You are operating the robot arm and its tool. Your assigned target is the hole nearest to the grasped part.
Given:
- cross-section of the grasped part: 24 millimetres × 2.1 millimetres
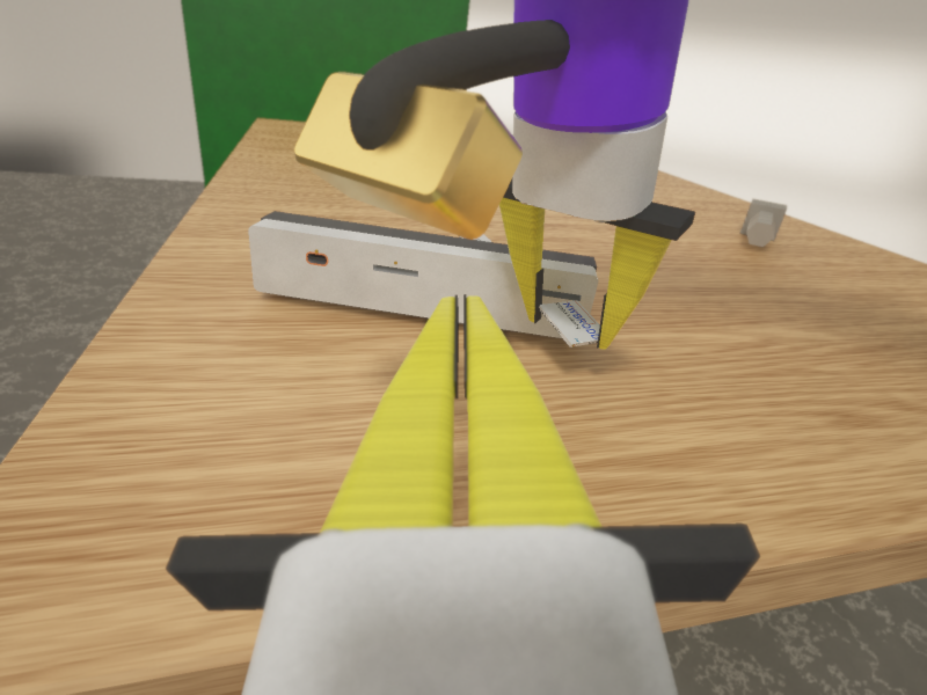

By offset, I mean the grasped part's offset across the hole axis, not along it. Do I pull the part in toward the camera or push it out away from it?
Pull it in toward the camera, 1.4 mm.
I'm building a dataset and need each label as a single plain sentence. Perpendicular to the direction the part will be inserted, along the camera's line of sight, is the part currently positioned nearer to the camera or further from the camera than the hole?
It is positioned further from the camera.
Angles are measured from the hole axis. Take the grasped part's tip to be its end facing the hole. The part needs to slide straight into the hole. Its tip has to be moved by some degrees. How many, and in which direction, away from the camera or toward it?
22.1 degrees, away from the camera.
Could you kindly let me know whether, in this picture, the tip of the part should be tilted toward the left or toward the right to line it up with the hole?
The tip should be tilted toward the right.
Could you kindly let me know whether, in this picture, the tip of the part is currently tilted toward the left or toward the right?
The tip is tilted toward the left.
